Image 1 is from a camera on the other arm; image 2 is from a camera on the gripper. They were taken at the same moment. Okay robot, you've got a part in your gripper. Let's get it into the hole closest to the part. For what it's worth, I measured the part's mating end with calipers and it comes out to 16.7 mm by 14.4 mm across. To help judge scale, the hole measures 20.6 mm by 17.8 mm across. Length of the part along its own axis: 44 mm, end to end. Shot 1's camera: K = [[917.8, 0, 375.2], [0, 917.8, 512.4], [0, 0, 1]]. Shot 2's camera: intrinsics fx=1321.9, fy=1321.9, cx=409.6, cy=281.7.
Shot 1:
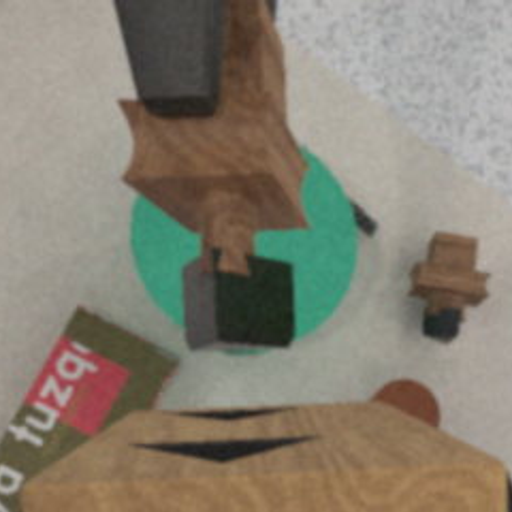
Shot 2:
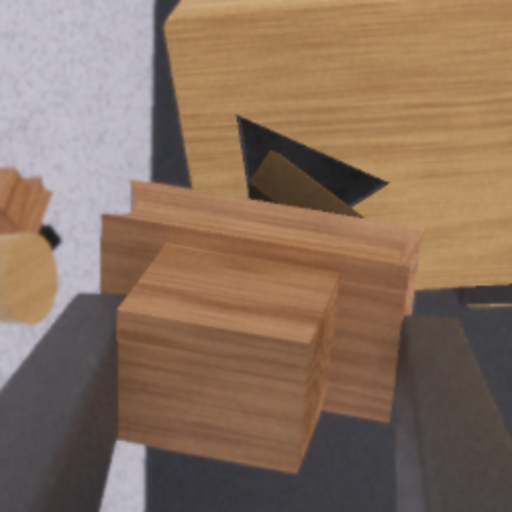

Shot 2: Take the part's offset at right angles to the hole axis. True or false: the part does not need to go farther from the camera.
False
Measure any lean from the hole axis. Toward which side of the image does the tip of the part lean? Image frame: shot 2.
Right
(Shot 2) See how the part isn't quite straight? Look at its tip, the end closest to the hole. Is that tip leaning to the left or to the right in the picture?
Right
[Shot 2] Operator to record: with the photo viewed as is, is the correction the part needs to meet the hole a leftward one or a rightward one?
Leftward
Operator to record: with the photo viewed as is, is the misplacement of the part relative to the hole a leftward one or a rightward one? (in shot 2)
Rightward
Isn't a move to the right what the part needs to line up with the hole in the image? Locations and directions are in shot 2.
No
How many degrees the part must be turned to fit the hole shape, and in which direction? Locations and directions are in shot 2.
12° counterclockwise
